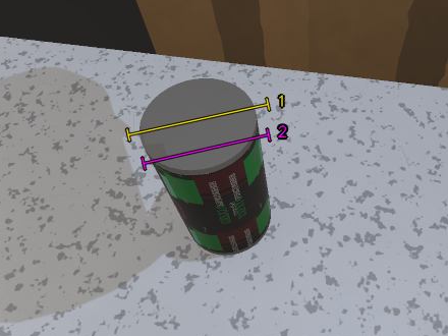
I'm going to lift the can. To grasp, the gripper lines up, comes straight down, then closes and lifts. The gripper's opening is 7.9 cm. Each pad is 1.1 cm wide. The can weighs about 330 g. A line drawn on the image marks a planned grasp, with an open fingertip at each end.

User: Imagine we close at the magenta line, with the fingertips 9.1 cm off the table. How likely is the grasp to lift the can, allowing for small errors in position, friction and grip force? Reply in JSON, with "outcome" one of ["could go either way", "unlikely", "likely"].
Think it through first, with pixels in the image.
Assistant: Open fingertips: [143, 163] and [268, 134]
Way in: clear.
The fingers overlap it by 3.1 cm from their tips.
Width at the pads: 6.5 cm
Once gripped, the pads press on it head-on.
Weight: about 330 g
Center of mass: [216, 176], 0.3 cm horizontally from the middle of where it's gripped
The pads can hold that.
Answer: {"outcome": "likely"}
